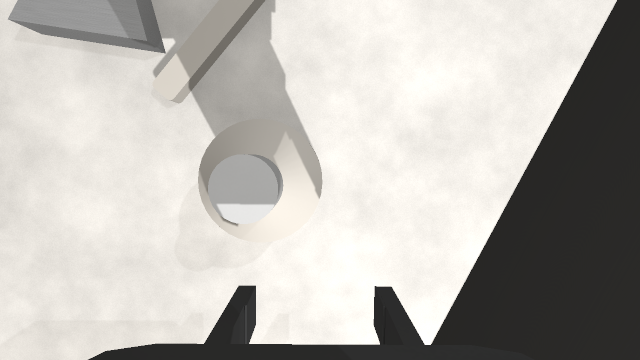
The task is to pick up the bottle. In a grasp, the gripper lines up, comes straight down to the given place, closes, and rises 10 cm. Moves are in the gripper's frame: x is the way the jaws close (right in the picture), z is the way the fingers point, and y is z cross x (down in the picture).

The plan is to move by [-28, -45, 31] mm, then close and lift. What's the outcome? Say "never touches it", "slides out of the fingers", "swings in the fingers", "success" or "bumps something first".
success

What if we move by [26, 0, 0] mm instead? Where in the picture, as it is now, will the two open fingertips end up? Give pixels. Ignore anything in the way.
[323, 305] and [440, 305]

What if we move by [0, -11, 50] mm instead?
[272, 244] and [359, 244]
